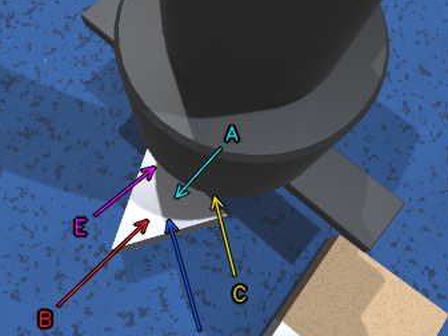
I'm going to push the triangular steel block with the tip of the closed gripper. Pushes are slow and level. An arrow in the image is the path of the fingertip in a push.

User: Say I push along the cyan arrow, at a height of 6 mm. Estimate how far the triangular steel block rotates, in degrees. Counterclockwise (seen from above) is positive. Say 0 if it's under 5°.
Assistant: 0
